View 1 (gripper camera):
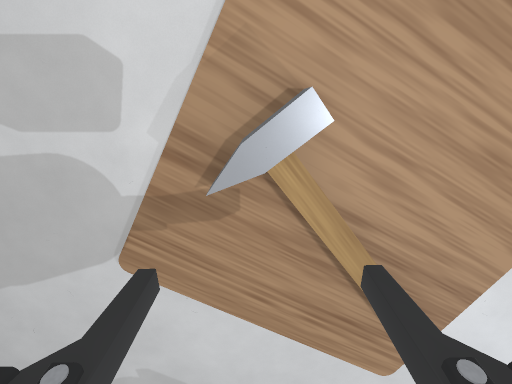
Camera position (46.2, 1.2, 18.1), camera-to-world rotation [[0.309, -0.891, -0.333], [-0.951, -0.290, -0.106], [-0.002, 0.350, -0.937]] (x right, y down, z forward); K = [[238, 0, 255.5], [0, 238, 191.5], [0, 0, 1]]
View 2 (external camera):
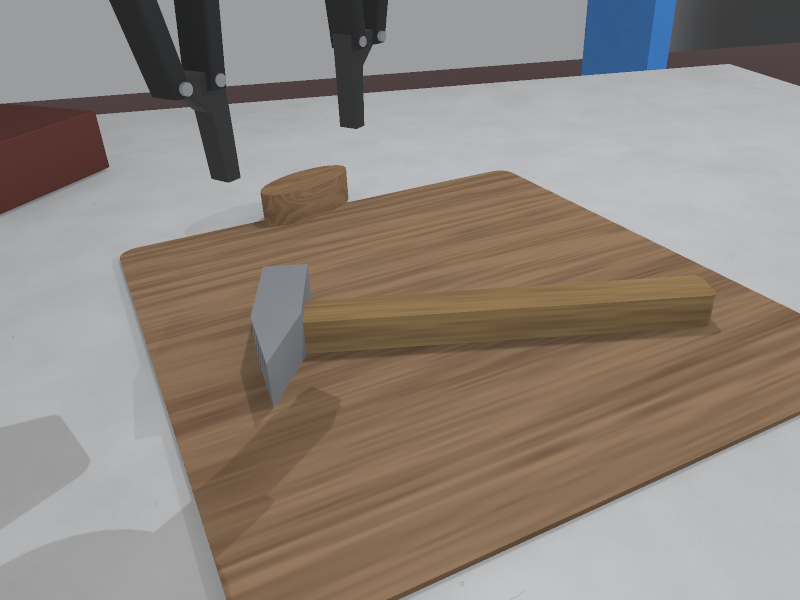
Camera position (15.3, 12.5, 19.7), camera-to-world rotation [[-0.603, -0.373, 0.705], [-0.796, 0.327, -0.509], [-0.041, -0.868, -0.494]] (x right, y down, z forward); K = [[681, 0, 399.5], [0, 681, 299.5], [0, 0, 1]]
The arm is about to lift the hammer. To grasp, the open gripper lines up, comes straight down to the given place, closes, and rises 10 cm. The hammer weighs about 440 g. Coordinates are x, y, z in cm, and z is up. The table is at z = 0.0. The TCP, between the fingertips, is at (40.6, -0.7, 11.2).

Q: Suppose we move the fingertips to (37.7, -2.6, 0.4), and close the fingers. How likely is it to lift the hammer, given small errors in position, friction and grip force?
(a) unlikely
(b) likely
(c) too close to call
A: a
